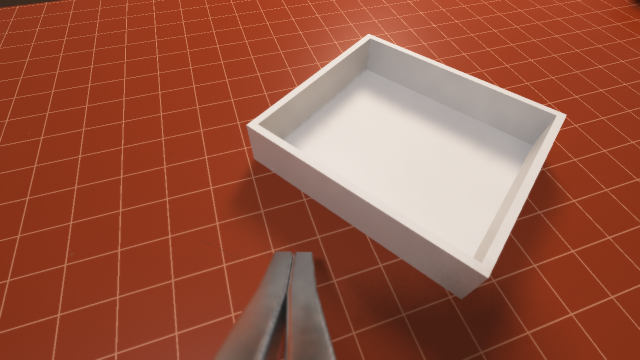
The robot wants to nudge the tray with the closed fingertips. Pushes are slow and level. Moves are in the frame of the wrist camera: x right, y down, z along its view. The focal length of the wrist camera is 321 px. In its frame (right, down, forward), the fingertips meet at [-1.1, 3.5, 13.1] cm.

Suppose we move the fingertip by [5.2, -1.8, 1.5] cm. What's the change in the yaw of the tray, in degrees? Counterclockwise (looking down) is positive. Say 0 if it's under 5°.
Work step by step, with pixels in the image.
The push goes from [293, 266] to [411, 217].
In the image, it goes mostly right.
The center of mass is at [402, 143]. Projected to the push's height, it's at [404, 138].
The push's line passes below the center of mass.
Pushing right, below the center of mass, turns it counterclockwise.
Answer: 13
